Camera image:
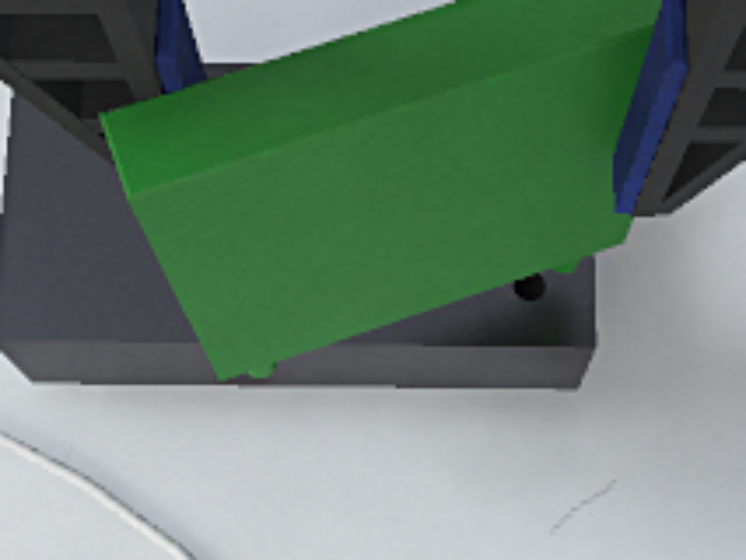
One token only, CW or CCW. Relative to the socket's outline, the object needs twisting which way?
CW

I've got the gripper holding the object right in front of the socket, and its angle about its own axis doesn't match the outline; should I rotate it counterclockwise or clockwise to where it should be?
Rotate it 21° clockwise.

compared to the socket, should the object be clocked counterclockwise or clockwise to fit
clockwise

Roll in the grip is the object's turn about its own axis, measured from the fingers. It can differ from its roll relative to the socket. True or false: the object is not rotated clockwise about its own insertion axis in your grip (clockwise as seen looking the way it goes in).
True

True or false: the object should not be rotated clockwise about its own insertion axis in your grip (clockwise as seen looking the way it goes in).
False

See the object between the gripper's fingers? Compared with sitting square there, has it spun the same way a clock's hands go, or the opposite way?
It has spun the opposite way to a clock's hands, by 21°.

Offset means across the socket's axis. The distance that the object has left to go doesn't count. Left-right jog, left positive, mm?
5.1 mm

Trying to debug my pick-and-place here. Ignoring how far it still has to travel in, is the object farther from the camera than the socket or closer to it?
Closer

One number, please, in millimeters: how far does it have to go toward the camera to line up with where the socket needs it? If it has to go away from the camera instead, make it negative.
-7.7 mm
